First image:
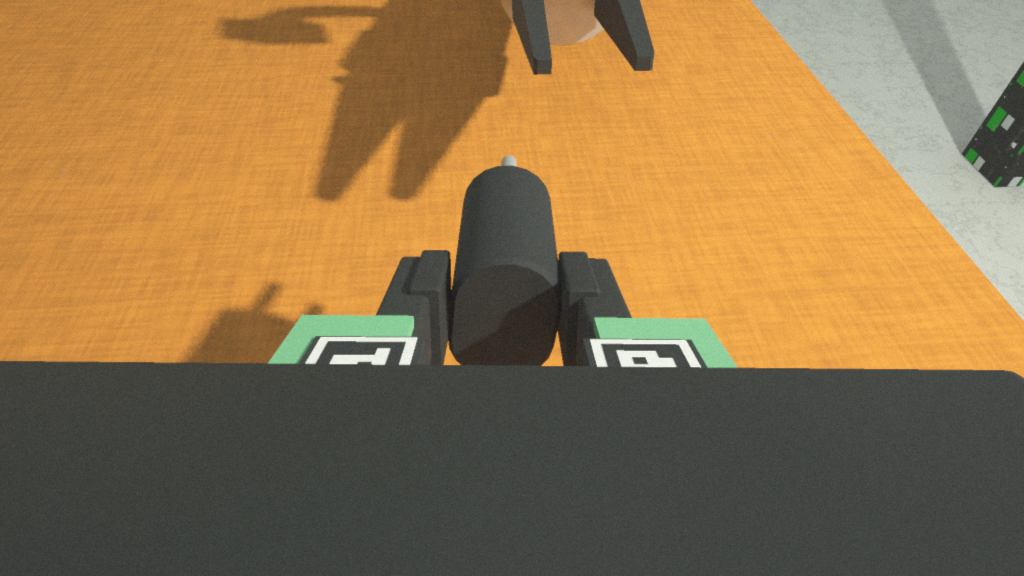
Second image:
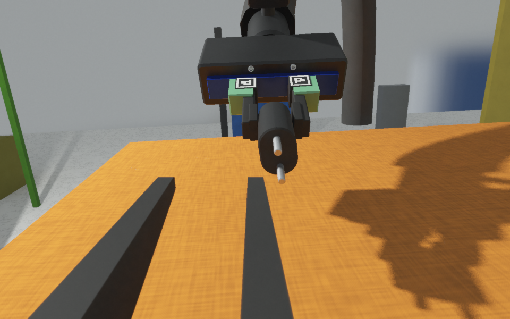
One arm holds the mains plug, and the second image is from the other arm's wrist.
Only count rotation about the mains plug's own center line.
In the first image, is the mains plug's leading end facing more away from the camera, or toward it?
away
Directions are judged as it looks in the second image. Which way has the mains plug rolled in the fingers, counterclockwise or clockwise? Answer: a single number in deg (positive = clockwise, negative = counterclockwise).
-6
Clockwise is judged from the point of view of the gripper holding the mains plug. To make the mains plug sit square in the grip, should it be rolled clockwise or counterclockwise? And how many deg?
counterclockwise, 6°
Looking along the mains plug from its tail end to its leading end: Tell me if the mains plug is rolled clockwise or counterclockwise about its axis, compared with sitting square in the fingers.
clockwise
